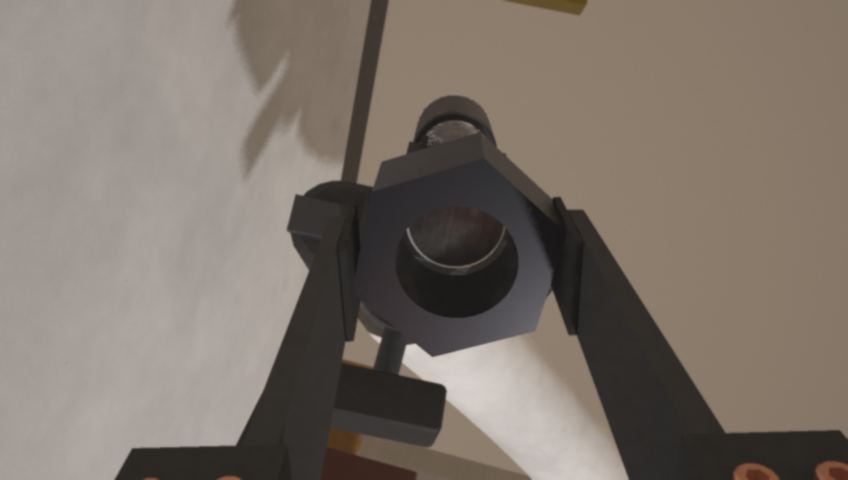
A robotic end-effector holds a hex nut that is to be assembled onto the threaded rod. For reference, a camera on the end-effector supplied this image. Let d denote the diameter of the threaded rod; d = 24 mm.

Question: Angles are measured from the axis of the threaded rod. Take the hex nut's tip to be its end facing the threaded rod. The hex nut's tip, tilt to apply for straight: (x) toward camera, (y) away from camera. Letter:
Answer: y
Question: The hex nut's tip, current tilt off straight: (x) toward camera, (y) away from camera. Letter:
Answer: x
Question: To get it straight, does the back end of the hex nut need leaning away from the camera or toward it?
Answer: Toward the camera
